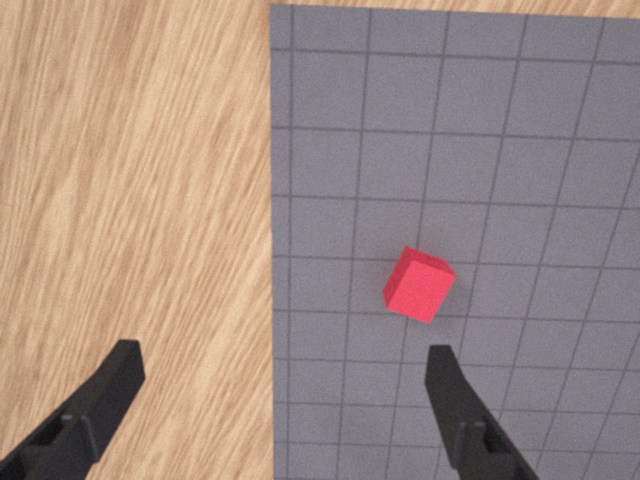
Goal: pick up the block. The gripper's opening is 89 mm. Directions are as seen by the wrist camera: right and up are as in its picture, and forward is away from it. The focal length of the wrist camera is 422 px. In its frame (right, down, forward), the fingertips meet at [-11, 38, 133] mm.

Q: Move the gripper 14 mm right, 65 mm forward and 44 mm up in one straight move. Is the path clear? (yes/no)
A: no

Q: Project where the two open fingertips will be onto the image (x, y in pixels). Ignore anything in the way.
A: [230, 226] and [420, 230]

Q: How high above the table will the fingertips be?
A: -9 mm

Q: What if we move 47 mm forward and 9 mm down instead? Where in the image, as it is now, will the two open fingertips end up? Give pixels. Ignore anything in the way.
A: [189, 349] and [398, 352]

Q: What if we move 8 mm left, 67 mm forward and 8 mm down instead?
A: [186, 335] and [374, 338]

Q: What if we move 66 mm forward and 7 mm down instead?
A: [202, 335] and [390, 338]

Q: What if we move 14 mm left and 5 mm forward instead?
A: [106, 354] and [377, 359]

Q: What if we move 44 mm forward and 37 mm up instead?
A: [187, 241] and [399, 245]

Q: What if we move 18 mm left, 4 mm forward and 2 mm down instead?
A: [94, 362] and [368, 367]

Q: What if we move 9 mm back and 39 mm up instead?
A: [130, 234] and [433, 239]

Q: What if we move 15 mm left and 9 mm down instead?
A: [94, 388] and [377, 393]
